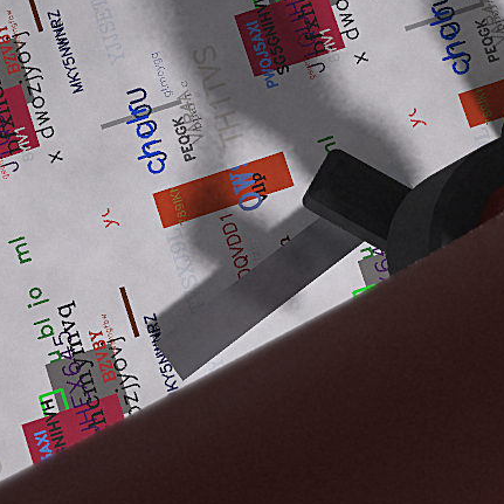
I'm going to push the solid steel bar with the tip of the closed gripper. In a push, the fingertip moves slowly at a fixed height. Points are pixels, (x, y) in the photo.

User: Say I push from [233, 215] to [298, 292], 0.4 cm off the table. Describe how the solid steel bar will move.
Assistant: It slides, and turns counterclockwise by about 20° (seen from above).
